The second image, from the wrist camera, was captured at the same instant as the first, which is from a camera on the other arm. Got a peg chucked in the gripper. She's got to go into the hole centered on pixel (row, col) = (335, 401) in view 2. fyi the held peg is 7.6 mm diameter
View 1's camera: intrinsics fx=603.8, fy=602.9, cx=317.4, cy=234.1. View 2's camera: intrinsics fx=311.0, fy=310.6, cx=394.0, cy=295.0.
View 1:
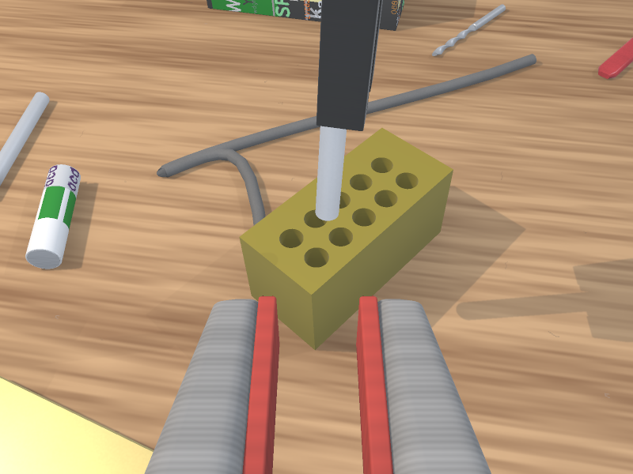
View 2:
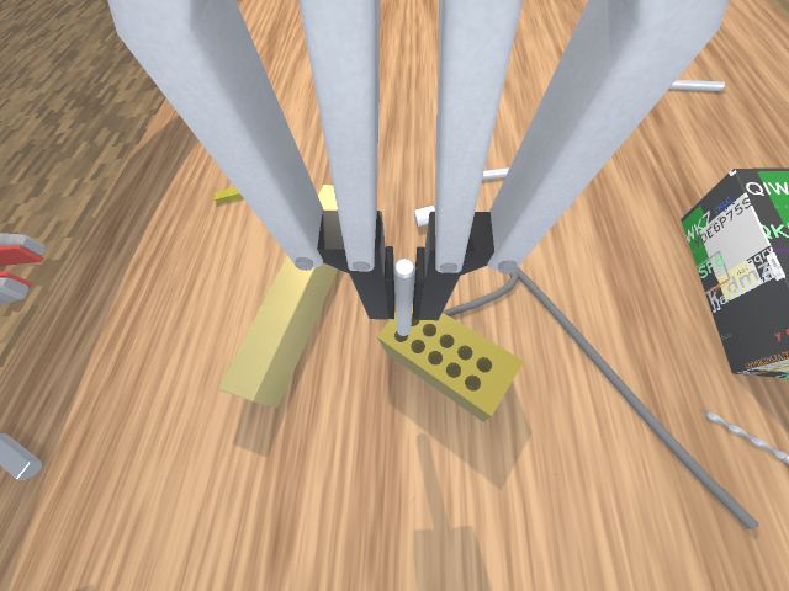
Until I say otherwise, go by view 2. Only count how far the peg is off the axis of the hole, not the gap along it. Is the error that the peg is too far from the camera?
No
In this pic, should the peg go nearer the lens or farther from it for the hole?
Farther
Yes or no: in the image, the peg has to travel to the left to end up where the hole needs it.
Yes
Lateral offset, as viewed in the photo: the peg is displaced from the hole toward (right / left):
Right
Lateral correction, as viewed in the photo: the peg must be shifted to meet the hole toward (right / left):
Left
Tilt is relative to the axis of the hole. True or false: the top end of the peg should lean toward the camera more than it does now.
False
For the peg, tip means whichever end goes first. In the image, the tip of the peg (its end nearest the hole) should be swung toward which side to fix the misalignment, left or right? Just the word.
right
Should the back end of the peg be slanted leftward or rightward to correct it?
It should be slanted leftward.
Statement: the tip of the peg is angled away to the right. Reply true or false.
false
